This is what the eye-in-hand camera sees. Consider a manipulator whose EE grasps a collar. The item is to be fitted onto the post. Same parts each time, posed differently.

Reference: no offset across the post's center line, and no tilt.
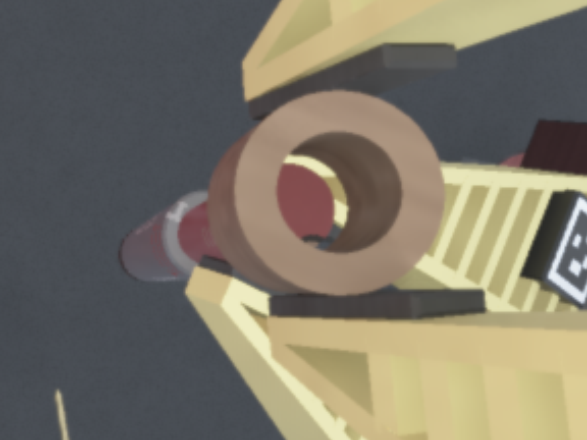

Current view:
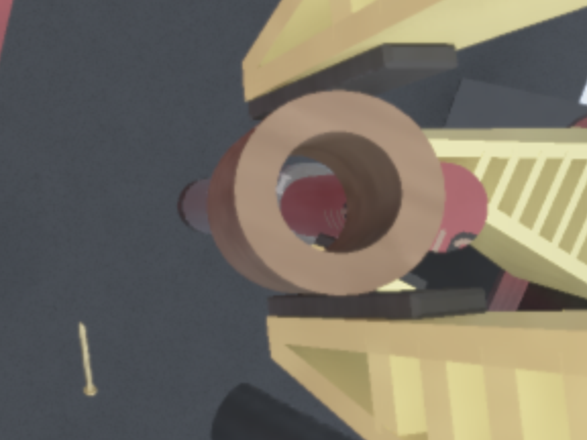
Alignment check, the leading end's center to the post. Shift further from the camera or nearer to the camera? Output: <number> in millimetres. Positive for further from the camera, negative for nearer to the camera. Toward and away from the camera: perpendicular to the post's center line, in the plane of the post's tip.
+18

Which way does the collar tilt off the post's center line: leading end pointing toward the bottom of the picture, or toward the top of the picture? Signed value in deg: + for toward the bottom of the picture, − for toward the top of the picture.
+5
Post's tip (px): x=442, y=207
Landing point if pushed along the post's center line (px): x=277, y=206

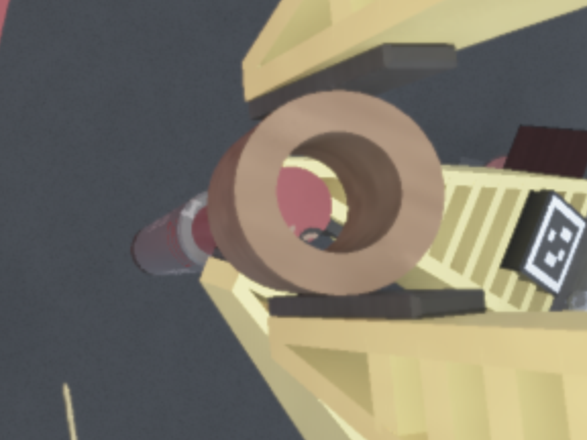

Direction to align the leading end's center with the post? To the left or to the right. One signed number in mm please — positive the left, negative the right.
-5

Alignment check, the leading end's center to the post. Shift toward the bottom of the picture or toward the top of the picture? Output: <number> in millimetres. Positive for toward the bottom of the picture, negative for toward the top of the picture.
-2

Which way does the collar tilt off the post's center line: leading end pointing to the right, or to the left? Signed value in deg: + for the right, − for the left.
0
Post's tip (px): x=291, y=205
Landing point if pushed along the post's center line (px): x=253, y=219

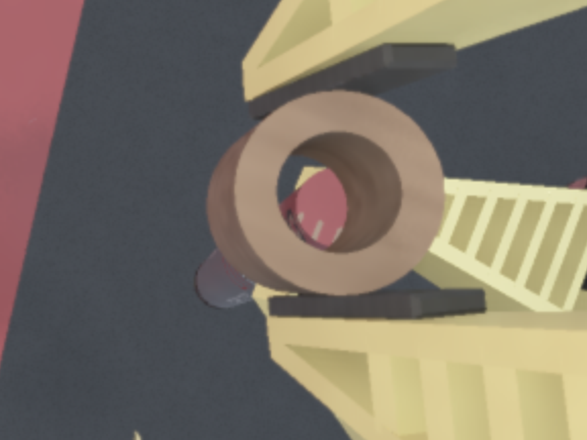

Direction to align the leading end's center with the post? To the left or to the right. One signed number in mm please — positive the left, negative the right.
-8

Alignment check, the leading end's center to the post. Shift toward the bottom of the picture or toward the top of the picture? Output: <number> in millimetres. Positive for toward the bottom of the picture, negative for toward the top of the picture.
-2

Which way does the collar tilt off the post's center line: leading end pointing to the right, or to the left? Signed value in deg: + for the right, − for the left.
-5
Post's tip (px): x=338, y=207
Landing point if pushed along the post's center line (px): x=269, y=226

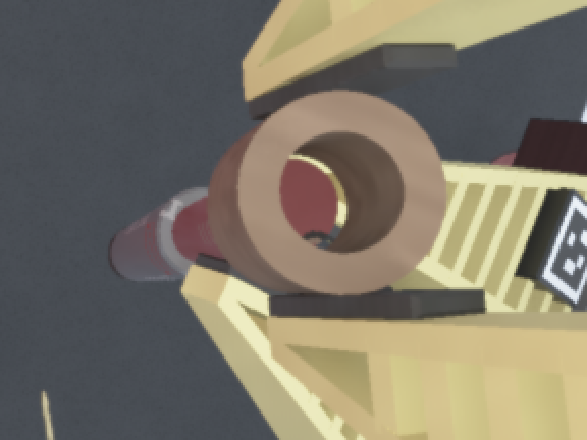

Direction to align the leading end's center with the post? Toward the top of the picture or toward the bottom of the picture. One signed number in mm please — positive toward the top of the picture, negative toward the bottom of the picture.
0

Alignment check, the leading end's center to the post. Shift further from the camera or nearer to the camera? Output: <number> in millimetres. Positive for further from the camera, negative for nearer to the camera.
0

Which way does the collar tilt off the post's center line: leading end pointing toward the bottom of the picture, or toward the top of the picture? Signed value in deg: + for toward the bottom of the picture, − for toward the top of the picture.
0
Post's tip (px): x=290, y=204
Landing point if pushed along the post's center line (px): x=293, y=206

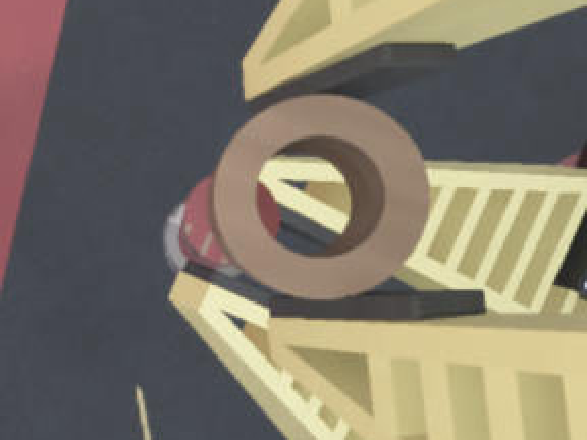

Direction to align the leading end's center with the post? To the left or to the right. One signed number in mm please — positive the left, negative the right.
+7

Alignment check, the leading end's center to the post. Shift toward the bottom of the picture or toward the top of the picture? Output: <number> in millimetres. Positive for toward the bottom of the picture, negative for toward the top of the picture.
+1

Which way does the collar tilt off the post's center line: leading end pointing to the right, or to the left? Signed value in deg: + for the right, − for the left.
0
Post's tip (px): x=231, y=218
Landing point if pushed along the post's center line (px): x=295, y=204

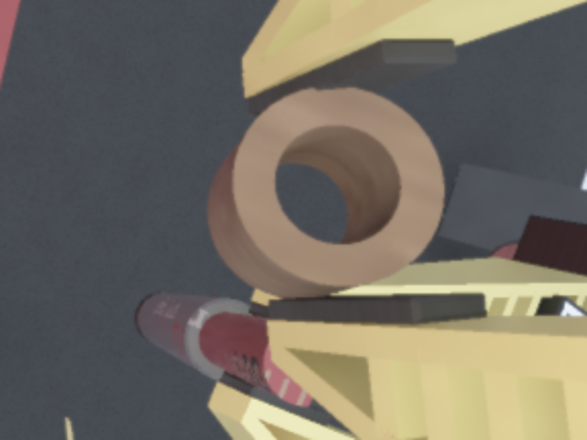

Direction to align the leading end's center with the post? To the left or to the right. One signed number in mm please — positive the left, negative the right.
-6

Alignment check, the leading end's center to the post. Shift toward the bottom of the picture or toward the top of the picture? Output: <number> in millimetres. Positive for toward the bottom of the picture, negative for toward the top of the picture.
+18

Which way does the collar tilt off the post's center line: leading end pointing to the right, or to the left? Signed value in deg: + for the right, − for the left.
+1
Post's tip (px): x=304, y=365
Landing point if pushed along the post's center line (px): x=255, y=224

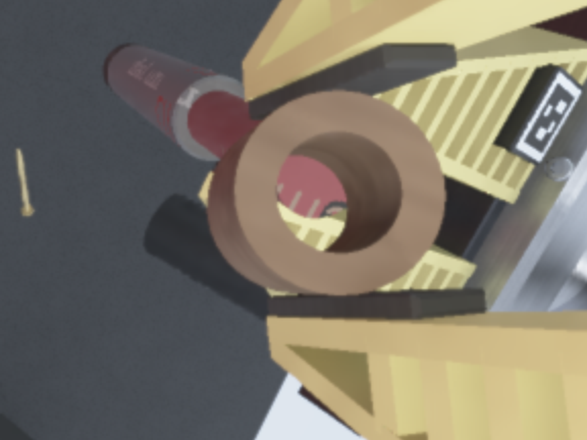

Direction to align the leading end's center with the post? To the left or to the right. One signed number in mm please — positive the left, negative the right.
-7

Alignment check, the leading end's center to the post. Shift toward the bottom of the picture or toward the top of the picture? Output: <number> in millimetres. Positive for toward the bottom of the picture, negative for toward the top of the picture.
-1

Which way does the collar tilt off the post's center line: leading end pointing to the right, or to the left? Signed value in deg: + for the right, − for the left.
+4
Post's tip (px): x=318, y=177
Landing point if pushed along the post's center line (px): x=261, y=183
